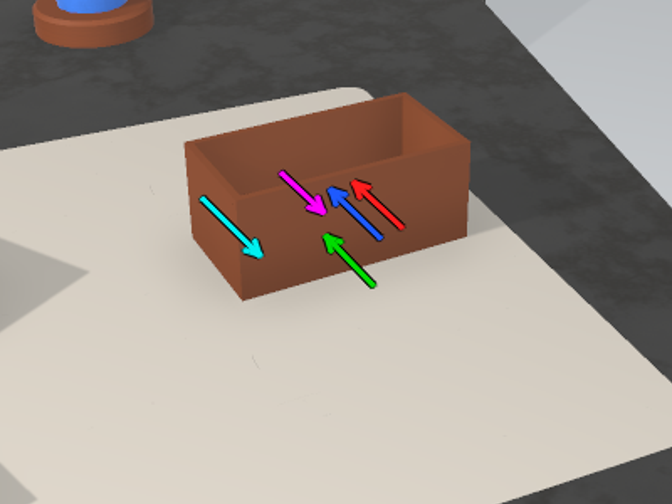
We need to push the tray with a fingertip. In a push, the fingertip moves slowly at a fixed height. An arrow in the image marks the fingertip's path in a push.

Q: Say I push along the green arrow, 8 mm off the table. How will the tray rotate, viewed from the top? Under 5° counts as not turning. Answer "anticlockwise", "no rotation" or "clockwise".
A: clockwise
